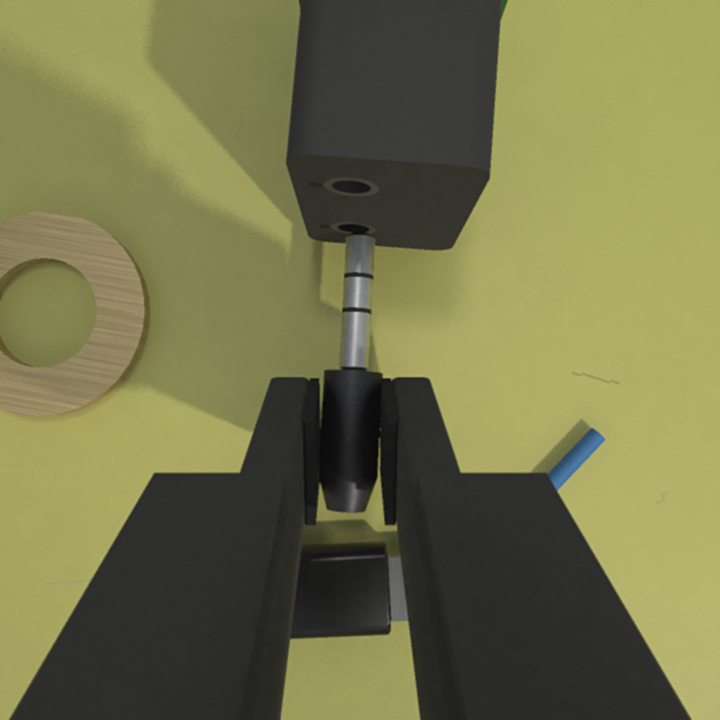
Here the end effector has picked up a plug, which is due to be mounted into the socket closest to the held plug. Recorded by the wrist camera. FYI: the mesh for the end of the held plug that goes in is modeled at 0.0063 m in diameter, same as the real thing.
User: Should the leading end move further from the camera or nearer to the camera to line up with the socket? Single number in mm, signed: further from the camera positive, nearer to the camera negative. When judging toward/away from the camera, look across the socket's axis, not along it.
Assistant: 0
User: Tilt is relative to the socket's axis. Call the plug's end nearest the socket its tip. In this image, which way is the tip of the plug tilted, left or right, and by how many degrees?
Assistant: Left, 2 degrees
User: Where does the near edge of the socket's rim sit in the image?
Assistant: [353, 223]
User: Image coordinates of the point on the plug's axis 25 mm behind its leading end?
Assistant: [354, 348]
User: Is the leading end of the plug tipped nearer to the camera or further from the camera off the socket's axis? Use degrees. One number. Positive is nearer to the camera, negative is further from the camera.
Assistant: 0
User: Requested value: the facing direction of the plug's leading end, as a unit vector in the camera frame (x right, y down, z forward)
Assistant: [0.05, -0.99, 0.09]
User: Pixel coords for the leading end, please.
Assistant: [360, 234]
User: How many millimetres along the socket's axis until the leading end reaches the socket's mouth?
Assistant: 1 mm
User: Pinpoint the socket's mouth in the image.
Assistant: [353, 228]
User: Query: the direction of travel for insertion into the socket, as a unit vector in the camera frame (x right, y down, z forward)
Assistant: [0.08, -0.99, 0.09]
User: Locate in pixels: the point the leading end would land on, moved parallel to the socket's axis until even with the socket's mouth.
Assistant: [361, 229]
